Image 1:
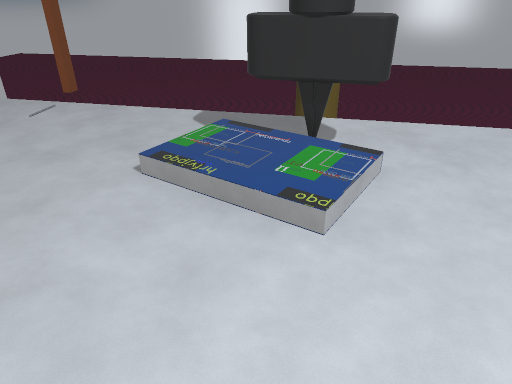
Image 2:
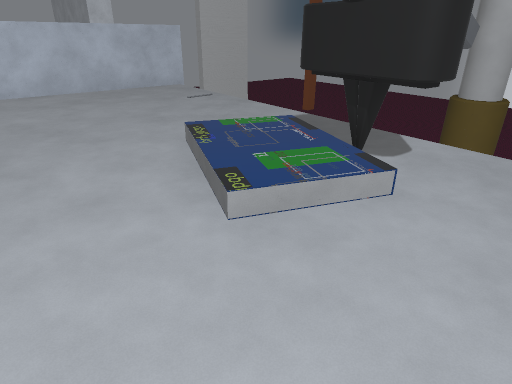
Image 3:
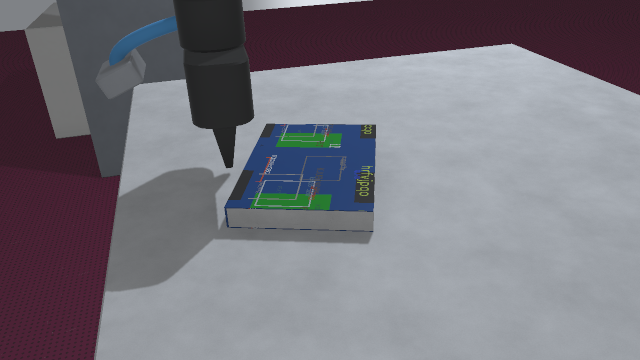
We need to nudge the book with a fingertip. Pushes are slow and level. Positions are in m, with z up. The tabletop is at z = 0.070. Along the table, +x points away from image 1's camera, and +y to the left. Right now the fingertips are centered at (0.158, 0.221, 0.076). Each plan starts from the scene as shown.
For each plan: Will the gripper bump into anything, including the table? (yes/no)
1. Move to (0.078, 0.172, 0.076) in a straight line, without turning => yes
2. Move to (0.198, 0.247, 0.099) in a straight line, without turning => no
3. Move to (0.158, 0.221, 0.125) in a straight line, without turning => no
